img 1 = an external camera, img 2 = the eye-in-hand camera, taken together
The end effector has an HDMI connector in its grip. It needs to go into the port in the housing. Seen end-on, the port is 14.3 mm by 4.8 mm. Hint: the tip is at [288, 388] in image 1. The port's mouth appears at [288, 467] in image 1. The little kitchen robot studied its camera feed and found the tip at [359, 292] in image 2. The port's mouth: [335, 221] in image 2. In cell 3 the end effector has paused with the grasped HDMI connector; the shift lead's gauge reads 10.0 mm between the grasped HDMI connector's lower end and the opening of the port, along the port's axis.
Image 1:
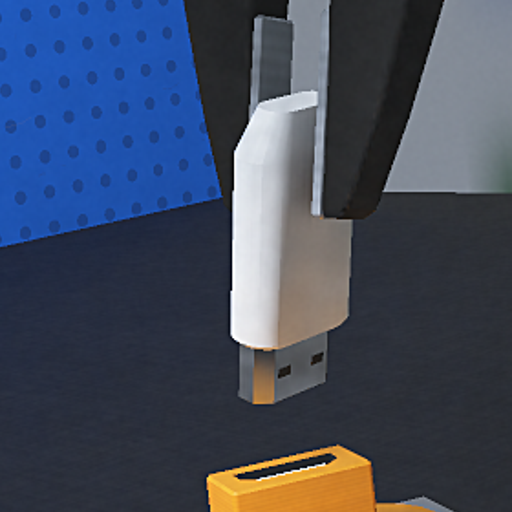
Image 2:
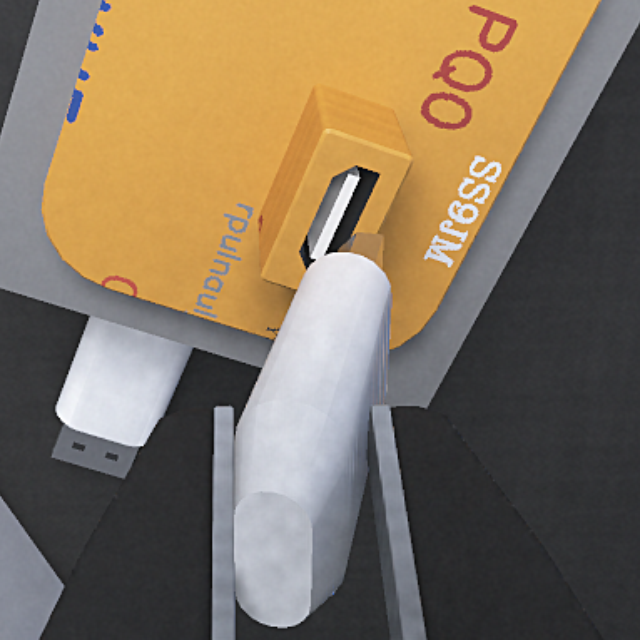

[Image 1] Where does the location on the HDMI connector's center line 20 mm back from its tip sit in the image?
[292, 250]
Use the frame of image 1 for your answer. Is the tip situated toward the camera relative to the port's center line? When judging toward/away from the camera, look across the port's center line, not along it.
no
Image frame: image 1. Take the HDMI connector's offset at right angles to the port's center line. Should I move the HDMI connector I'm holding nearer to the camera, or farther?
I should move it nearer.
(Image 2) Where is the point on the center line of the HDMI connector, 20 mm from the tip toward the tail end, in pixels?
[325, 398]
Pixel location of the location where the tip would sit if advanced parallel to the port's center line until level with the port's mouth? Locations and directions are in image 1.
[296, 459]
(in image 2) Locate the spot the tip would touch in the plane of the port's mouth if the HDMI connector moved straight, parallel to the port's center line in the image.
[349, 246]
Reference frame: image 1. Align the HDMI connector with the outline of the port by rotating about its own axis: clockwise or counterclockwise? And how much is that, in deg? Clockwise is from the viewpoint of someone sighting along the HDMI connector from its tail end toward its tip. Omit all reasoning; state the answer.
clockwise, 21 degrees
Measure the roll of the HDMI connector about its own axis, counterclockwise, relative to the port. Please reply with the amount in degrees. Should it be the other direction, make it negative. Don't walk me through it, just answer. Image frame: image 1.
21
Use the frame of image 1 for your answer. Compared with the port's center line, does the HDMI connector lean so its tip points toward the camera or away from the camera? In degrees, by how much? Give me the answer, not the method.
away, 13 degrees
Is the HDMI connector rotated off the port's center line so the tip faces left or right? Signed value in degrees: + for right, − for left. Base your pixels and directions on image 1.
-8
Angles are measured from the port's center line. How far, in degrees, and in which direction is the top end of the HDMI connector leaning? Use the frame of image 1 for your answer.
8° to the right
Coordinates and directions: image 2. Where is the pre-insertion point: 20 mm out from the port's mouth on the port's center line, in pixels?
[354, 319]
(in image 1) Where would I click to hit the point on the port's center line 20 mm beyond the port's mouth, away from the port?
[271, 322]
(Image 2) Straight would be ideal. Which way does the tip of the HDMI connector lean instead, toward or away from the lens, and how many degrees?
Away from the lens, 6°
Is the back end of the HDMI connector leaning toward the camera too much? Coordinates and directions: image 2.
Yes
